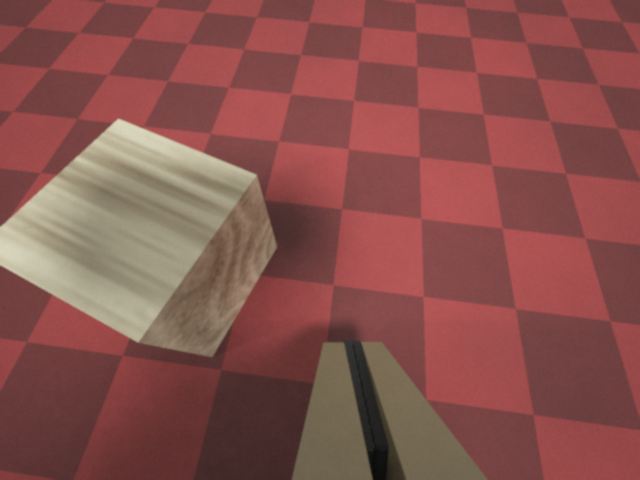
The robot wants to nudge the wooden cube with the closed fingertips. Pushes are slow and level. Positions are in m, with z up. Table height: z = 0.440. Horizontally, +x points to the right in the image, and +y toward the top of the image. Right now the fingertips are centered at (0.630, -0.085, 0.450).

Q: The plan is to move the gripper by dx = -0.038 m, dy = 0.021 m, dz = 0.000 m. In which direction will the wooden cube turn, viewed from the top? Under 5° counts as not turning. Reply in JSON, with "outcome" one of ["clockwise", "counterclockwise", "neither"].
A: {"outcome": "neither"}
